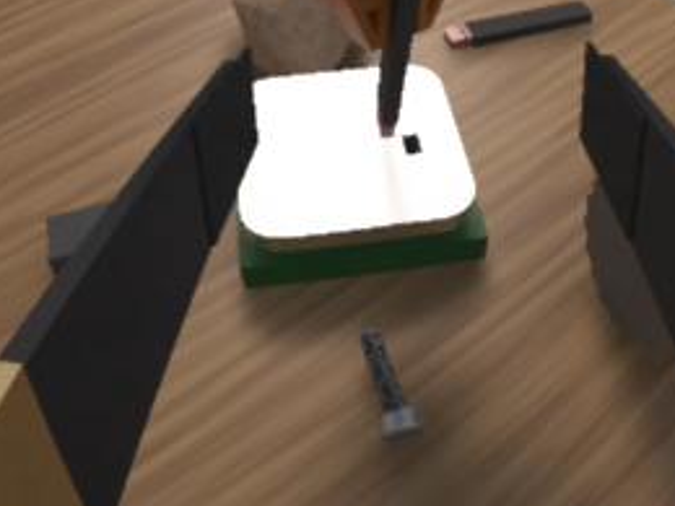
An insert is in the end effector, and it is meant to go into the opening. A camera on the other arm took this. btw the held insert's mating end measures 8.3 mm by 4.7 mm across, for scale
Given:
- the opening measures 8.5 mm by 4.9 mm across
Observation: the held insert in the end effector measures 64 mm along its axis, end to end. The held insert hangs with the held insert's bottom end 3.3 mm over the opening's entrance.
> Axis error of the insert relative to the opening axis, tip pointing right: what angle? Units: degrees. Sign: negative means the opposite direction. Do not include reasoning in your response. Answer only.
-5

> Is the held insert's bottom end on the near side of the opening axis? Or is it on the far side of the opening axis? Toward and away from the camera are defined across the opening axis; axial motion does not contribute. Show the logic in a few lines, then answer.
Tip at (384, 128), opening at (412, 144)
Gap along the axis ≈ 3.3 mm
Pushed straight in, it lands at (384, 136)
Its miss has a component of 7.4 px to the far side
Scale that way ≈ 2.32 px/mm
Offset = 7.4 / 2.32 = 3.2 mm
=> Far side

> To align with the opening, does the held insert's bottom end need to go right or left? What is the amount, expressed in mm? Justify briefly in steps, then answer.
Tip at (384, 128), opening at (412, 144)
Gap along the axis ≈ 3.3 mm
Pushed straight in, it lands at (384, 136)
Its miss has a component of 27.5 px left
Scale that way ≈ 3.32 px/mm
Offset = 27.5 / 3.32 = 8.3 mm
=> 8.3 mm right

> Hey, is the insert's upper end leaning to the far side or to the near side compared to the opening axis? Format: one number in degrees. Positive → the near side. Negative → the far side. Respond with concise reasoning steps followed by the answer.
If it were straight, the insert would be seen about 46° from end-on
It's seen about 38° from end-on
Its upper end leans 46 - 38 = 8° to the near side, so its tip points to the far side
=> 8

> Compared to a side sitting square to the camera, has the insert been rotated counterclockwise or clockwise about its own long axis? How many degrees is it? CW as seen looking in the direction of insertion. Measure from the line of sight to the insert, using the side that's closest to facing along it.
Hard to tell from this view: somewhere between 4° counterclockwise and 35° counterclockwise. I'd look again from closer, or from another side.
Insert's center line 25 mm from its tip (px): (392, 72)
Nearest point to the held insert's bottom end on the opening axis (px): (412, 136)
